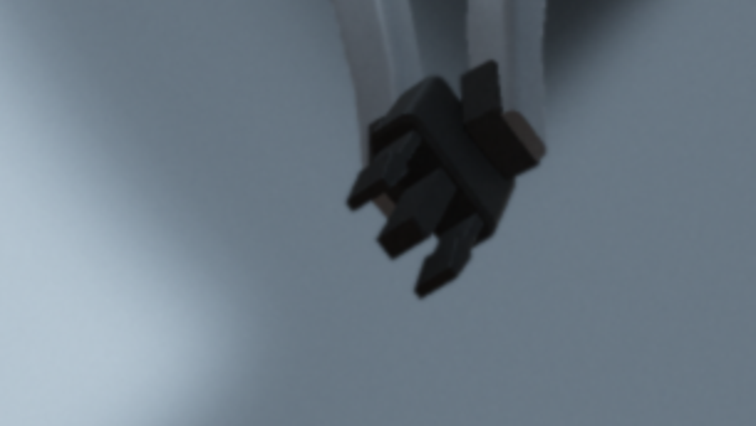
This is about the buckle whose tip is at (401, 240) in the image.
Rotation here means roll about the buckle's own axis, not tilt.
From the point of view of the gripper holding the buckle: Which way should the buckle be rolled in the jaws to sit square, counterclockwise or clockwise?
Counterclockwise
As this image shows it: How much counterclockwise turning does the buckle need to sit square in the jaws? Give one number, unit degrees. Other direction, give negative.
-5.9
